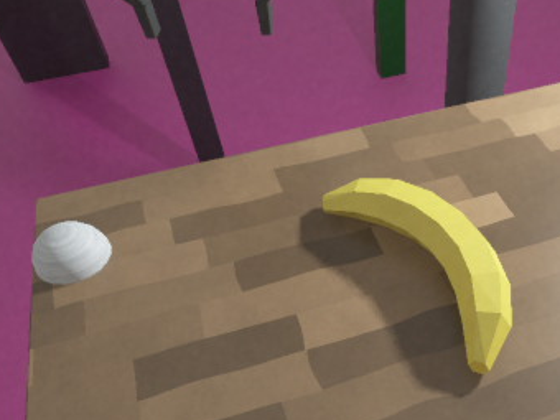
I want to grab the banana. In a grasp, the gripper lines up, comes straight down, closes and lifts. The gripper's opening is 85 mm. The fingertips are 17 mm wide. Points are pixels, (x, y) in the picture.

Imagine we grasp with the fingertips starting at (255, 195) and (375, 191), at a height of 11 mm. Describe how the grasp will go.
A finger hits the banana on the way in.
